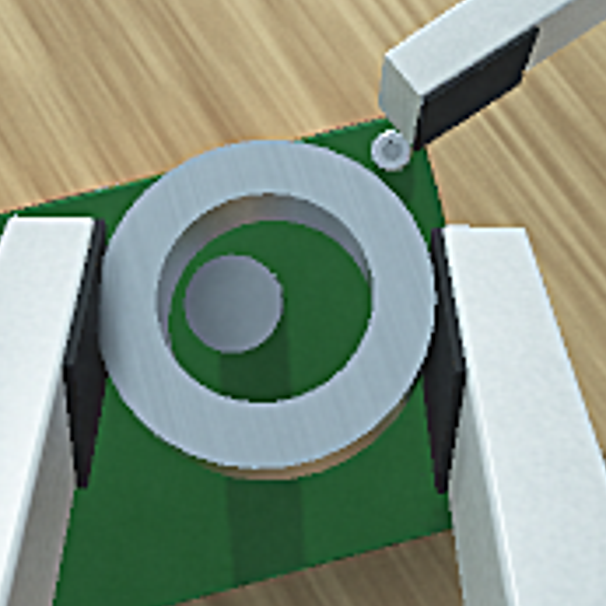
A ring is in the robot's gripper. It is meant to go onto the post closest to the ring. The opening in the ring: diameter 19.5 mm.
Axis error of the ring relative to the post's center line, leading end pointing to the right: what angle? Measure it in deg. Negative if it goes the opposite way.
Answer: 4
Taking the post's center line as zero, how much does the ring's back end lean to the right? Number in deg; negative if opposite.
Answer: -4
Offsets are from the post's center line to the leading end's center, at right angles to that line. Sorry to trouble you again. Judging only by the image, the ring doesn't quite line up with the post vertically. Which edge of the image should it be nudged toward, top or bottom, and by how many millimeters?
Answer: Top, 1.1 mm
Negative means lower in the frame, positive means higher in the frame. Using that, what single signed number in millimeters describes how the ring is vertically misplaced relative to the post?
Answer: -1.1 mm
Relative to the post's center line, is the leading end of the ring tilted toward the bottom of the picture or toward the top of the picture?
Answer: Down
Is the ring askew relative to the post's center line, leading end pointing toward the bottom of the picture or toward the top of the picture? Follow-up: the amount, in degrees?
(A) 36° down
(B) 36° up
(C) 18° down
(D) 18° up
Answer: C
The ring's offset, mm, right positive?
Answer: 4.4 mm
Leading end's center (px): x=270, y=316
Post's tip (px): x=232, y=303
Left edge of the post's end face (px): x=184, y=303
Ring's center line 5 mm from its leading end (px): x=266, y=300
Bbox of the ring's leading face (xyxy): [112, 169, 431, 480]
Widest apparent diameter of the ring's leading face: 321 px
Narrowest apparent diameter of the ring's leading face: 307 px
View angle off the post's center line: 3°
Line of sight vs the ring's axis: 17°
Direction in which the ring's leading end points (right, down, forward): [0.04, 0.41, 0.91]
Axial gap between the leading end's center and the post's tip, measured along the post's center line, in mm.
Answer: Hard to tell when looking along the axis: roughly 10 to 24 mm. A look from the side would settle it.
